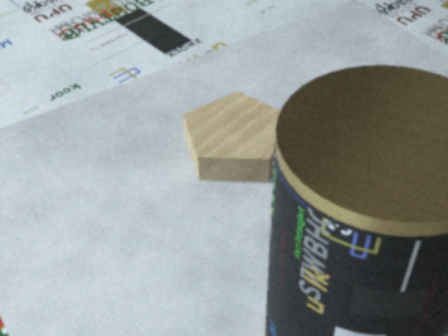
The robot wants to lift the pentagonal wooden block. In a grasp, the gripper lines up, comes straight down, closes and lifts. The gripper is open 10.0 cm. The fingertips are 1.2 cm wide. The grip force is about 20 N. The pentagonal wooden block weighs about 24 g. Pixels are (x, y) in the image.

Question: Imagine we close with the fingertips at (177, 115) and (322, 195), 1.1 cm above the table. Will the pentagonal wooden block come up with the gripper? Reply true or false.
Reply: true
